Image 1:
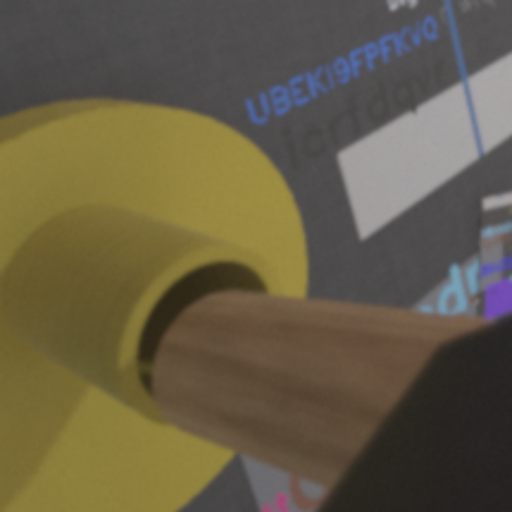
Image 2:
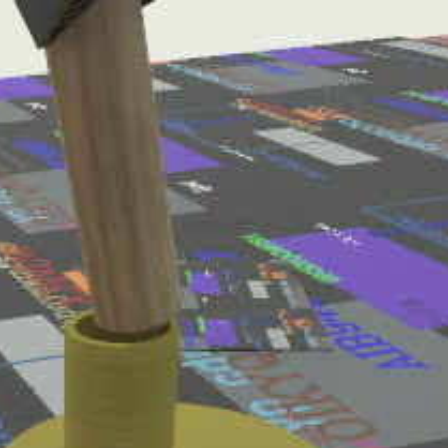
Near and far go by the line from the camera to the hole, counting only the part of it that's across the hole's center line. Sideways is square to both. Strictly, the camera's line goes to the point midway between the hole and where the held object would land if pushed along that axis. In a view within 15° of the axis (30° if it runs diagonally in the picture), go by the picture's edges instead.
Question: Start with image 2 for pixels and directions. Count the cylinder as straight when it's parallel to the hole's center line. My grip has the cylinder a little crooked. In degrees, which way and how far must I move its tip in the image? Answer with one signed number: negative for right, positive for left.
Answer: 10.3°
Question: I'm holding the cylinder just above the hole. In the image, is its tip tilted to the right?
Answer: Yes
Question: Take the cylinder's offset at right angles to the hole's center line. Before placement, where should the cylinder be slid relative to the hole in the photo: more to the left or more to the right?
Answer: It should be slid more to the left.
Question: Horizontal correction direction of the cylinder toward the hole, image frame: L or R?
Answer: L
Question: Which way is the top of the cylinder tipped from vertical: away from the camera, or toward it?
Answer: toward
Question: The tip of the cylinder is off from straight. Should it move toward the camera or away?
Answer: toward
